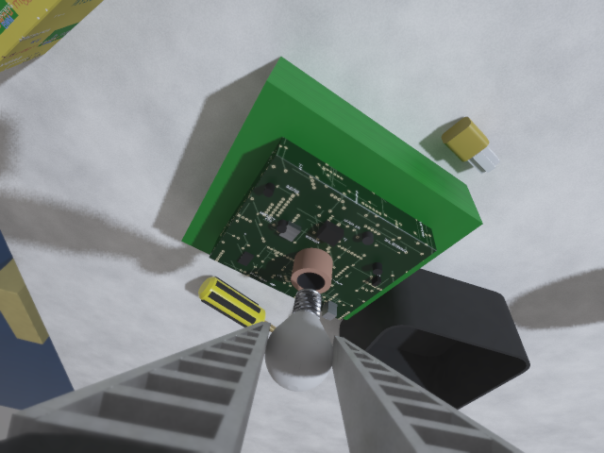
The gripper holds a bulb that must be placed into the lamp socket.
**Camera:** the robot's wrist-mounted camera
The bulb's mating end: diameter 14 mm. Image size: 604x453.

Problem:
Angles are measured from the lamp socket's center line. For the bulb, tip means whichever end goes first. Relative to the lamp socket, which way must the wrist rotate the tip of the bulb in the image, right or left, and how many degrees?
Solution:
Left, 2 degrees

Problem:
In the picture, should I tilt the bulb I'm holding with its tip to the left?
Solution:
Yes

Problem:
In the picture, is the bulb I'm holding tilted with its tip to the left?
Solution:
No
